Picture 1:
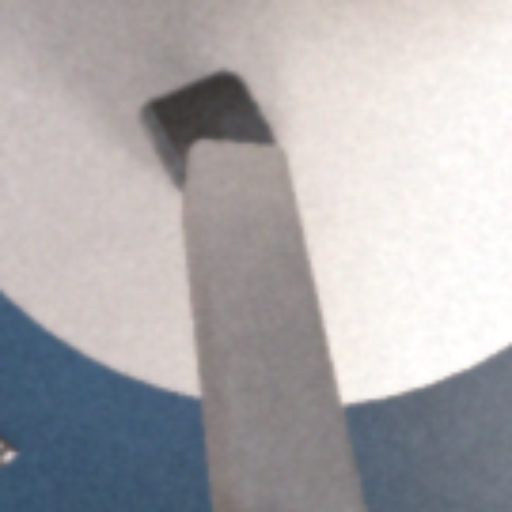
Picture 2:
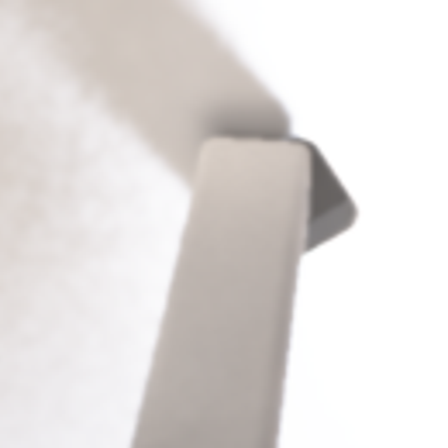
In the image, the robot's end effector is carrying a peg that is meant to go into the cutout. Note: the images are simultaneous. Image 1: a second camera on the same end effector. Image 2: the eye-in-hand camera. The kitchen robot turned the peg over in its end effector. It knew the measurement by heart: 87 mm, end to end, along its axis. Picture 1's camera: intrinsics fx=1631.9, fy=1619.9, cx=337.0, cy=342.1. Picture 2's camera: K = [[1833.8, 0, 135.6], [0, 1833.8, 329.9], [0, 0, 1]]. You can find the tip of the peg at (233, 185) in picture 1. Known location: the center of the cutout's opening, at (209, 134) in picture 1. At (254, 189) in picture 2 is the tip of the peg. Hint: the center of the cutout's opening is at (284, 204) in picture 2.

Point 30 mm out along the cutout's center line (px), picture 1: (183, 307)
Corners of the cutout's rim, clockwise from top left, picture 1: (137, 110), (234, 69), (280, 158), (186, 197)
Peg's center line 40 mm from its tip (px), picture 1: (279, 465)
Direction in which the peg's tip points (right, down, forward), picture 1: [-0.13, -0.57, 0.81]
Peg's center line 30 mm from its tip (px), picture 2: (218, 392)
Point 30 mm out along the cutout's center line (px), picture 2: (313, 413)
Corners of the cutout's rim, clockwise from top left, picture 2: (204, 190), (304, 132), (363, 219), (264, 273)
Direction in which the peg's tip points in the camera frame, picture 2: [0.14, -0.52, 0.84]
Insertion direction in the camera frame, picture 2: [0.00, -0.54, 0.84]
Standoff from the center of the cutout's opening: 3.2 mm
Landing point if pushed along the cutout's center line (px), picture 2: (252, 171)
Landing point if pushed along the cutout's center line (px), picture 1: (235, 169)

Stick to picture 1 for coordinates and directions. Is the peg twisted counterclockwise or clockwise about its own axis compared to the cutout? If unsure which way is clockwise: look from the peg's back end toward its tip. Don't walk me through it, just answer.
Clockwise

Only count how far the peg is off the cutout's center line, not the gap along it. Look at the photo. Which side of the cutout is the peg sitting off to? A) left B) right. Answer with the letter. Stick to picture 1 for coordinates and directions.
B

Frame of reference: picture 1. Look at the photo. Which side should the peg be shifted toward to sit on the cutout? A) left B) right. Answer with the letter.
A

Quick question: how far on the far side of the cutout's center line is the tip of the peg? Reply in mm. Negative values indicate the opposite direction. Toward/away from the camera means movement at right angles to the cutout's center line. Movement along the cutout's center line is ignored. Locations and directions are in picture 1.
3.2

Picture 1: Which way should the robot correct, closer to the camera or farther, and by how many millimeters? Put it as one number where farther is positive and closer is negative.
-3.2 mm
